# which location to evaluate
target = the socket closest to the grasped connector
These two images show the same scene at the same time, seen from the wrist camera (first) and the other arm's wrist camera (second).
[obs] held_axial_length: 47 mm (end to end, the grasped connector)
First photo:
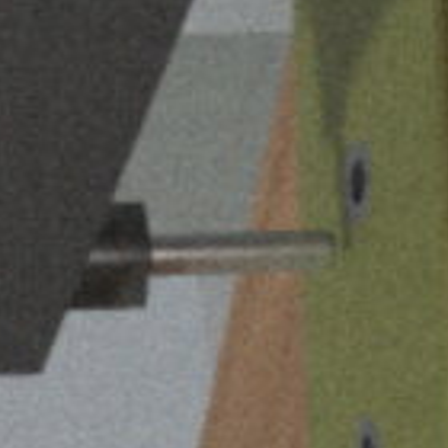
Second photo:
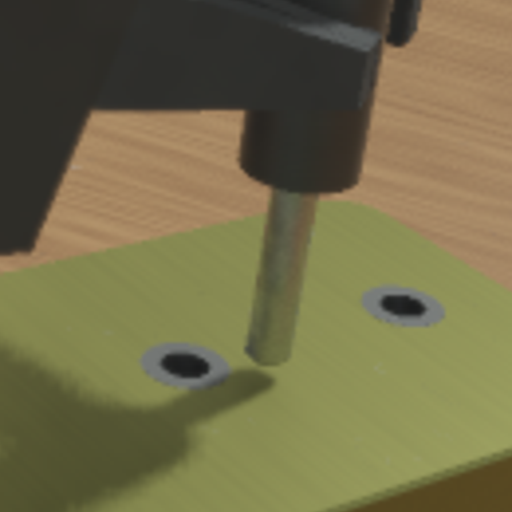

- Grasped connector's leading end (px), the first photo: x=332, y=250
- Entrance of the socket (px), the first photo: x=358, y=181
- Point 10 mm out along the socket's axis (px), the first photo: x=249, y=184
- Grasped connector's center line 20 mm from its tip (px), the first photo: x=122, y=255
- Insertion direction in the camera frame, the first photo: [1.00, -0.03, 0.04]
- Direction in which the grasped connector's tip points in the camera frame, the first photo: [1.00, -0.03, 0.04]
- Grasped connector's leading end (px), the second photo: x=267, y=358
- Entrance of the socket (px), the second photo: x=185, y=365
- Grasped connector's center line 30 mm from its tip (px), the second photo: x=322, y=28
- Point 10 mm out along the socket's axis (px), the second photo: x=199, y=262
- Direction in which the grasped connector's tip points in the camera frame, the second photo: [-0.10, 0.86, 0.50]
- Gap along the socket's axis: 1.5 mm
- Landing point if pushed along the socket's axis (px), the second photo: x=264, y=373
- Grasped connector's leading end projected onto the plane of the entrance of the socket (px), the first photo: x=348, y=249

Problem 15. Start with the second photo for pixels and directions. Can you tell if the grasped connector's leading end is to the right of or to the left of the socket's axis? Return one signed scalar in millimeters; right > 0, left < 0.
+6.8

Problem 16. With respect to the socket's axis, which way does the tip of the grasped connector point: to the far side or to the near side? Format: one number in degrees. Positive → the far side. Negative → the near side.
0
